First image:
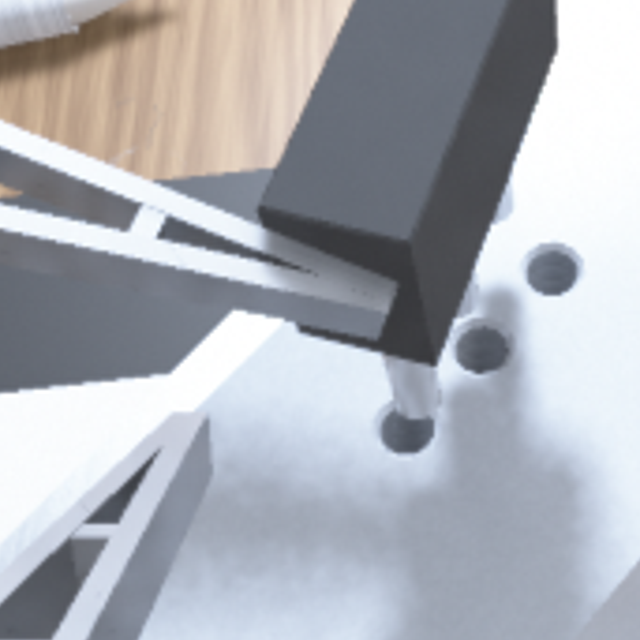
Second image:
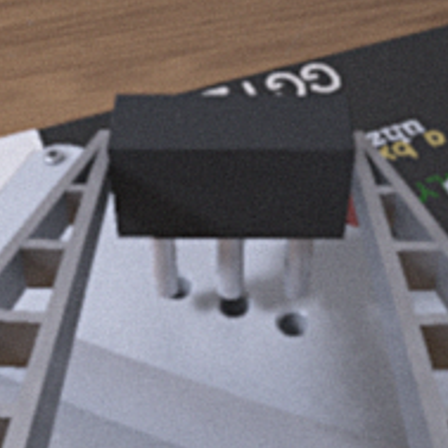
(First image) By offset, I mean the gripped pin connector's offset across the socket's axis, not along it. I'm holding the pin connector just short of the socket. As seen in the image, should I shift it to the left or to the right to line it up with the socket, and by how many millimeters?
To the right, 1.6 mm
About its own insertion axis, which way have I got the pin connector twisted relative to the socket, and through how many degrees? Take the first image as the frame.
Counterclockwise, through 21.7 degrees.
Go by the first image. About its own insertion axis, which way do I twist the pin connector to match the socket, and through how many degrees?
Clockwise, through 21.7 degrees.
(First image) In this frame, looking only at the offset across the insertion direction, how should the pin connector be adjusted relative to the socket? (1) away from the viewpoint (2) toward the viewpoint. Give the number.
2
